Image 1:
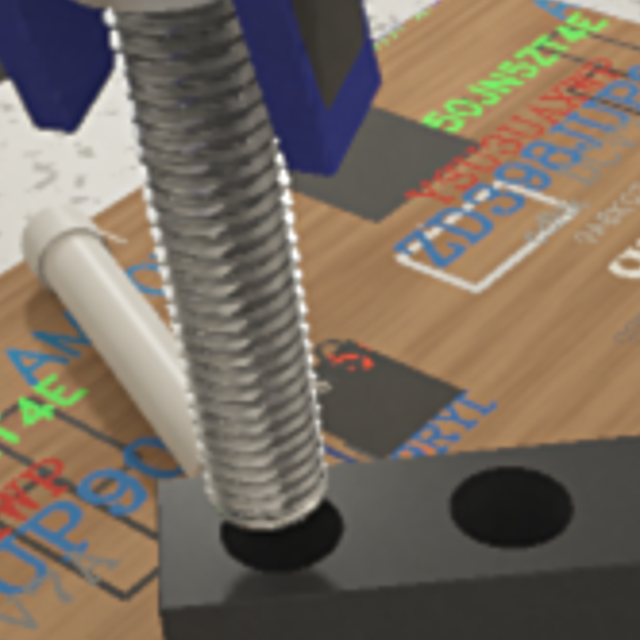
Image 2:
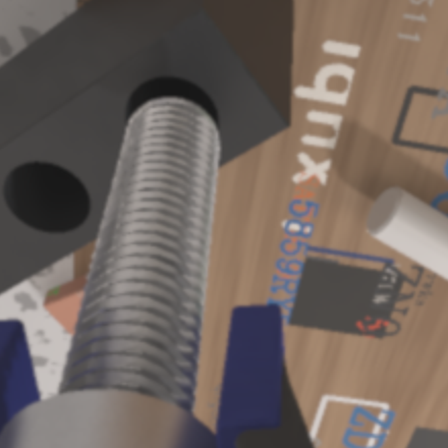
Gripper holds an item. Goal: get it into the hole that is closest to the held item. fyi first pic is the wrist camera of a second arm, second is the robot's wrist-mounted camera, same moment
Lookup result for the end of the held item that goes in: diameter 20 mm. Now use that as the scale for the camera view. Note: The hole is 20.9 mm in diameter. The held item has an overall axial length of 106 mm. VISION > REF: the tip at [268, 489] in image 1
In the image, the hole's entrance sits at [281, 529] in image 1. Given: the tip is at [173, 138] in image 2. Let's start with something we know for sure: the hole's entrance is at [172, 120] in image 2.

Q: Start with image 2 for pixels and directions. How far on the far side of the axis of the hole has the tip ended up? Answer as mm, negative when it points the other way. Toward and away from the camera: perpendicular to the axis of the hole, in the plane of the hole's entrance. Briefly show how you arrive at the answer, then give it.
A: Image 2: tip at [173, 138], hole at [172, 120]
Image 1: tip at [268, 489], hole at [281, 529]
Let g be the gap along the axis, d the offset away from image 2's camera, and s the offset to the right in image 2
s ≈ 1.2 mm
In image 2 it looks 3.6 mm out along the axis: 0.51 g + 0.86 d - 0.01 s = 3.6
In image 1 it looks 6.6 mm out along the axis: 0.74 g + 0.44 d + 0.52 s = 6.6
Solving: g = 8.6 mm, d = -0.9 mm
=> -0.9

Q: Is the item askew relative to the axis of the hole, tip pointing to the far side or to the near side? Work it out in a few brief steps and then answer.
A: If it were straight, the item would be seen about 32° from end-on
It's seen about 29° from end-on
Its tail end leans 32 - 29 = 3° to the near side, so its tip points to the far side
=> Far side

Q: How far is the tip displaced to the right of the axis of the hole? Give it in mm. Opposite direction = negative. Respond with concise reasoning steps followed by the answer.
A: Tip at [173, 138], hole at [172, 120]
Gap along the axis ≈ 8.8 mm
Pushed straight in, it lands at [178, 117]
Its miss has a component of 5.4 px right
Scale that way ≈ 4.6 px/mm
Offset = 5.4 / 4.6 = 1.2 mm
=> 1.2

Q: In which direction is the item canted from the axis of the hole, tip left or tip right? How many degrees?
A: 1° left
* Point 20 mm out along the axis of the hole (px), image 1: [273, 436]
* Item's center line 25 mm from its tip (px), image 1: [247, 368]
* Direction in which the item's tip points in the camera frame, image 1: [0.09, 0.70, 0.71]
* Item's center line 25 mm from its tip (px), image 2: [162, 202]
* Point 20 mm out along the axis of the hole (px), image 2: [160, 170]
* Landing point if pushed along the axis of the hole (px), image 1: [272, 529]
